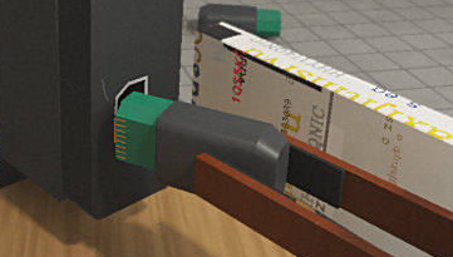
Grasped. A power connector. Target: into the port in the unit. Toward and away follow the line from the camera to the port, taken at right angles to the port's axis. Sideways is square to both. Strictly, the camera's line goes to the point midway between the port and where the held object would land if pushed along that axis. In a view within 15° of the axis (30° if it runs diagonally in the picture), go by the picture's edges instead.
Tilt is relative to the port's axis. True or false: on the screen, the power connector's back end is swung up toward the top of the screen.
True
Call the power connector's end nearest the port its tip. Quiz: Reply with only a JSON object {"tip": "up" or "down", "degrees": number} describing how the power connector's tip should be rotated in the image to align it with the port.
{"tip": "up", "degrees": 13}
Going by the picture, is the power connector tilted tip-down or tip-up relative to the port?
tip-down
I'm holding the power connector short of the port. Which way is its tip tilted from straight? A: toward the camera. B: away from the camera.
A
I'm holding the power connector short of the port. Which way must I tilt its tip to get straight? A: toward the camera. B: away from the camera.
B
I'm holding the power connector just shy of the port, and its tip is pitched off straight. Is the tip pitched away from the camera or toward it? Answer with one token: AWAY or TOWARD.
TOWARD
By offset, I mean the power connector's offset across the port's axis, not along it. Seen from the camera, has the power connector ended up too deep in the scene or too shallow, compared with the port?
Too shallow
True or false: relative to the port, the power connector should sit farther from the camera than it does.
True
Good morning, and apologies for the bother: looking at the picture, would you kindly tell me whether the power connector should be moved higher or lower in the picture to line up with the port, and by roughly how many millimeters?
Higher, by 5.6 mm
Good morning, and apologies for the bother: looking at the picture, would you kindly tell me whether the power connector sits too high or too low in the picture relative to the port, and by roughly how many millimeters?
Too low, by 5.6 mm
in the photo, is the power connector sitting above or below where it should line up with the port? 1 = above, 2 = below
2
